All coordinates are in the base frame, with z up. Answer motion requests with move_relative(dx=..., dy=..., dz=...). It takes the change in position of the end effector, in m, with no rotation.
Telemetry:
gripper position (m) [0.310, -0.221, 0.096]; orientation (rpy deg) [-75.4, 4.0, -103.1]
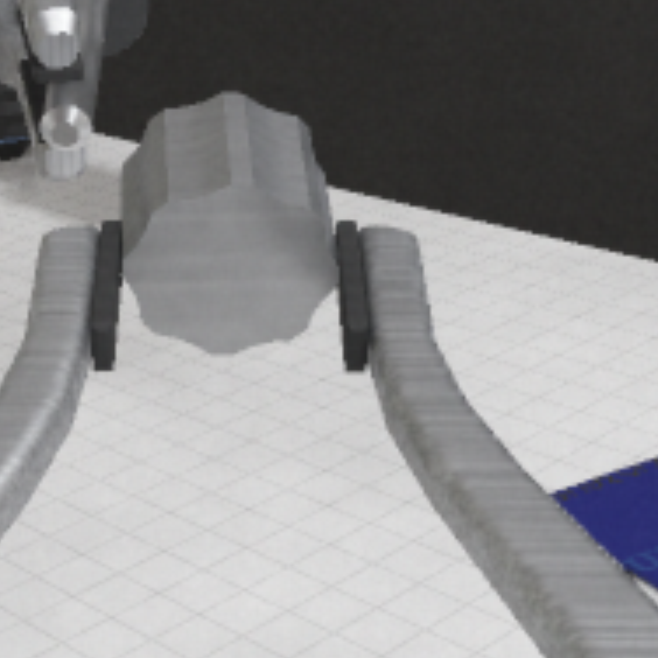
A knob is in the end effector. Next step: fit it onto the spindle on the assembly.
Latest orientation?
[-75.4, 4.0, -103.1]

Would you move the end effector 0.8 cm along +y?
move_relative(dx=0.000, dy=0.008, dz=0.000)
